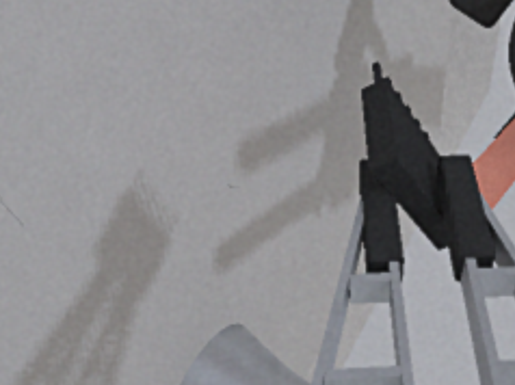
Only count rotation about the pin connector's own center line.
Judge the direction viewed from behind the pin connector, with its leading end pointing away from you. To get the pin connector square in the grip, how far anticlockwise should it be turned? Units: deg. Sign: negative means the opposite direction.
-30.2
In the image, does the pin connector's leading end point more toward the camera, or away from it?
away
